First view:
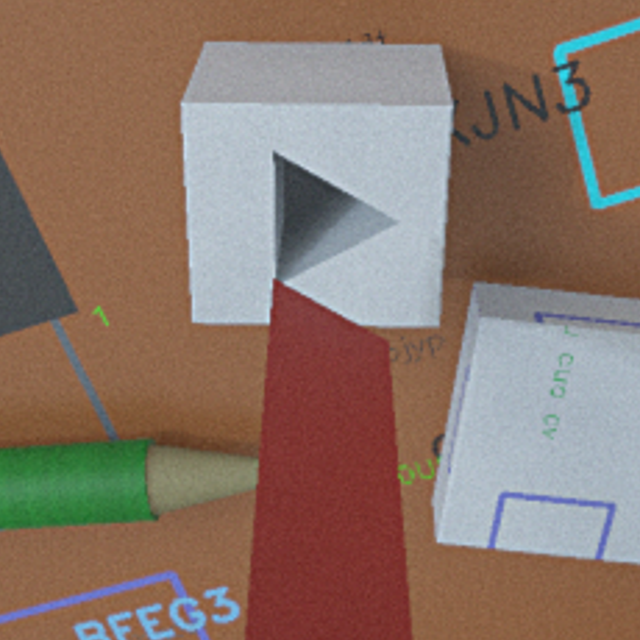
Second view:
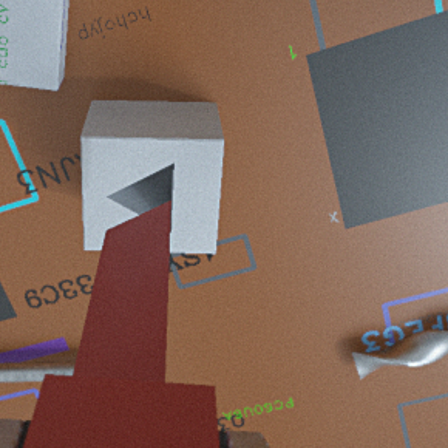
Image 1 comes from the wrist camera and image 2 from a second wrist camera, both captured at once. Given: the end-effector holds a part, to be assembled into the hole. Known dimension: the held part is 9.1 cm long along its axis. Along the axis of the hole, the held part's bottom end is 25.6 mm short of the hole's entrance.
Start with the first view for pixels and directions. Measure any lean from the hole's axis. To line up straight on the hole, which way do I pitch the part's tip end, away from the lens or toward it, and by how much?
Away from the lens, 2.4°
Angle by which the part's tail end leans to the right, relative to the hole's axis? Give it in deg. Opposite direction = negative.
1.3
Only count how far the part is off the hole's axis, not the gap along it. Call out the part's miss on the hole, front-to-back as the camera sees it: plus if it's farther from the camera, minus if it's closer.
+4 mm
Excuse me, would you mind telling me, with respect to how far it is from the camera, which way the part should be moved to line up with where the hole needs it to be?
Nearer the camera
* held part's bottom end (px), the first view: x=311, y=338
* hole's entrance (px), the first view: x=316, y=221
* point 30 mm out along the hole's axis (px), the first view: x=308, y=326
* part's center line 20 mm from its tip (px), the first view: x=308, y=438
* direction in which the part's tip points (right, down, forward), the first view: [0.01, -0.55, 0.84]
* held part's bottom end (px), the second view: x=147, y=232
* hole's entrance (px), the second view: x=150, y=198
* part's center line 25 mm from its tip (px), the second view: x=141, y=292
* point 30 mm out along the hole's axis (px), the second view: x=147, y=258
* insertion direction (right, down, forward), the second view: [0.05, -0.47, 0.88]
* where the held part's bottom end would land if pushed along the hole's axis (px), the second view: x=150, y=183
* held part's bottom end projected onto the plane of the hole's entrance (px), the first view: x=317, y=248
